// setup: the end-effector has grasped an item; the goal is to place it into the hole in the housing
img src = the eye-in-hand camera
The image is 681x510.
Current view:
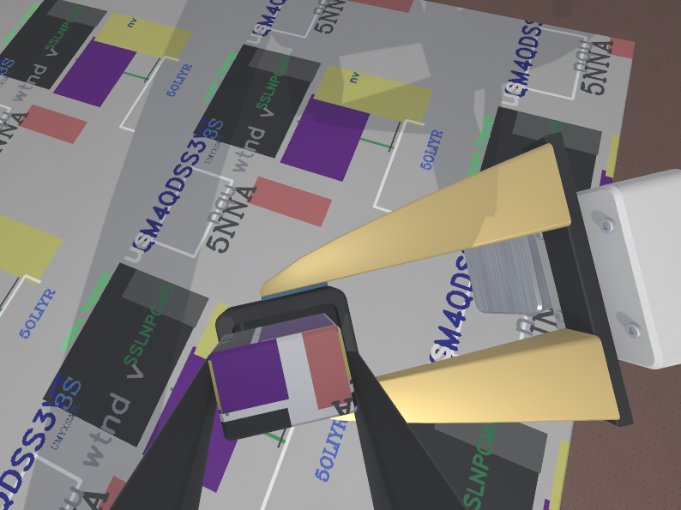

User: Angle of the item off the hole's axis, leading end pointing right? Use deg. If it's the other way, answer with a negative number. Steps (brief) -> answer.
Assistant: Leading end at (281, 357)
20 mm back along its center line: (282, 377)
If it were straight, that would be at (282, 377)
The difference has a component of 0.0 px right
At about 4.05 px/mm, that's 0.0 / 4.05 = 0.0 mm
Its rear end leans asin(0.0 / 20) = 0° that way
Final answer: 0
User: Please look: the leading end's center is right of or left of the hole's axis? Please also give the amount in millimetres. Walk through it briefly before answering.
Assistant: Leading end at (281, 357), hole at (291, 349)
Gap along the axis ≈ 8.3 mm
Pushed straight in, it lands at (281, 351)
Its miss has a component of 9.8 px left
Scale that way ≈ 3.09 px/mm
Offset = 9.8 / 3.09 = 3.2 mm
Final answer: 3.2 mm left
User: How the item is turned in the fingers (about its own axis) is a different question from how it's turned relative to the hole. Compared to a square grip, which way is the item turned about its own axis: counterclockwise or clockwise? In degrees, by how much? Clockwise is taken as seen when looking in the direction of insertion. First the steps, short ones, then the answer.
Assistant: Across its leading end, its midline runs from (232, 368) to (330, 346)
Square in the fingers, that would run from (231, 358) to (331, 356)
So it's rolled about 11° counterclockwise
Final answer: 11° counterclockwise
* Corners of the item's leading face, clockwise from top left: (225, 337), (323, 315), (337, 378), (239, 400)
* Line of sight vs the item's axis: 14°
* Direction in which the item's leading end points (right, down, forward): [-0.02, 0.02, 1.00]
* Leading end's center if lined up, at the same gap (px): (292, 355)
